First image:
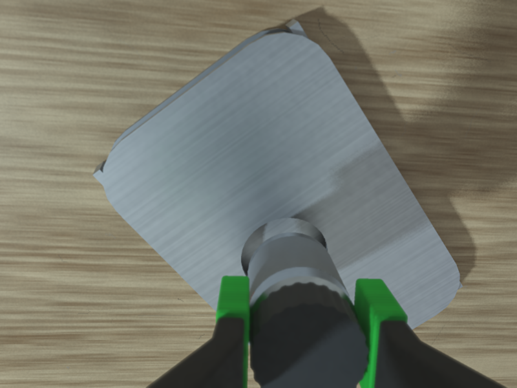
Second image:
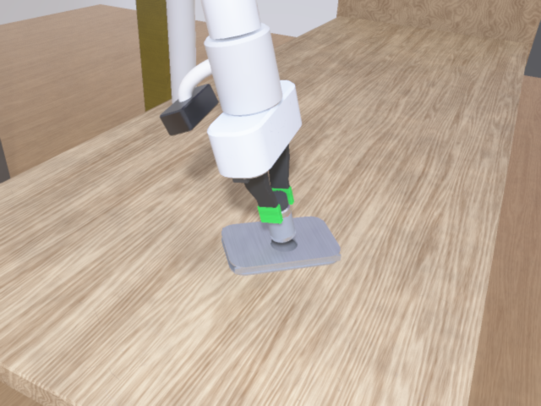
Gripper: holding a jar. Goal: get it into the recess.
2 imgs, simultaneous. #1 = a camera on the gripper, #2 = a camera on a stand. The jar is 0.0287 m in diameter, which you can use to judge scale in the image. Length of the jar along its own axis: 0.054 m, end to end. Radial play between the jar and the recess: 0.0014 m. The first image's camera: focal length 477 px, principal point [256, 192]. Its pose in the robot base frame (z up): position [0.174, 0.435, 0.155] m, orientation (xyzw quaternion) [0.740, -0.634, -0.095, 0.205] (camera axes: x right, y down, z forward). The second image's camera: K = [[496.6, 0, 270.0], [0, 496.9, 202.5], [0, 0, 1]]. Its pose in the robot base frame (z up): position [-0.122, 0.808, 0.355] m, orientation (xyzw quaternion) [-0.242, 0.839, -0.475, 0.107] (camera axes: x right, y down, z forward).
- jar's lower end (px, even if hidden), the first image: [290, 271]
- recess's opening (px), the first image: [284, 256]
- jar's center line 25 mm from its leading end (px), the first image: [297, 303]
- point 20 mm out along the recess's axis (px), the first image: [295, 290]
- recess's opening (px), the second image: [283, 243]
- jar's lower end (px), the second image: [283, 235]
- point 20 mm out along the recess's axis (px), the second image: [285, 229]
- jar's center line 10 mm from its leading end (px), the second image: [282, 228]
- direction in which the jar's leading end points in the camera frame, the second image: [0.20, 0.82, 0.53]
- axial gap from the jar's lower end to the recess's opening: 10.6 mm
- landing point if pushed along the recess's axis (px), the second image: [283, 243]
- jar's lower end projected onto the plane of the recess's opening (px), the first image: [284, 254]

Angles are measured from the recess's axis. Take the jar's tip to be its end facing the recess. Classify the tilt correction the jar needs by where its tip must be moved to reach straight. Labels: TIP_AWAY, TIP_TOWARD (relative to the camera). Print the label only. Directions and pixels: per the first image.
TIP_TOWARD

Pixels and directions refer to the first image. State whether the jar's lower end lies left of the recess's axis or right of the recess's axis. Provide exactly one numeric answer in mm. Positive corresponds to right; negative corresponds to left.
0.3

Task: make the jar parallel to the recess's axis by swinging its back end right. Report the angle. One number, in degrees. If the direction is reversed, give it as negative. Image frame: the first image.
2.1

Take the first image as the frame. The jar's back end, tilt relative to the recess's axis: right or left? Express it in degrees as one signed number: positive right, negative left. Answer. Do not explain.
-2.1

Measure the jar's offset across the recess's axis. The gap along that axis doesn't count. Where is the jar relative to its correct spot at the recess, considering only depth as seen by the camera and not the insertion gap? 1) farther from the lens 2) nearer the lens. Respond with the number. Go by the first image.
2

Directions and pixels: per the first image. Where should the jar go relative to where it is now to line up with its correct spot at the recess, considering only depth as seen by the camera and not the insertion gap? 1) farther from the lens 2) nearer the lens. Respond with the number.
1

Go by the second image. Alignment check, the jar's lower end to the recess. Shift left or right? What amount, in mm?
1.0 mm right
